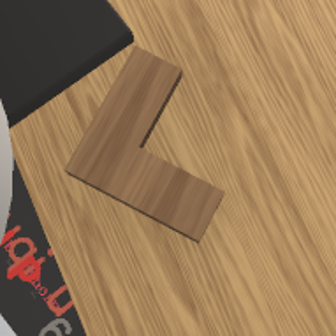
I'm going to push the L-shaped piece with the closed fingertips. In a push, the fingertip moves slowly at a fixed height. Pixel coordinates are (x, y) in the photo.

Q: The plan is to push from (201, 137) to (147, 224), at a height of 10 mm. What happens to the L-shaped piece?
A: It slides, and turns clockwise by about 45° (seen from above).
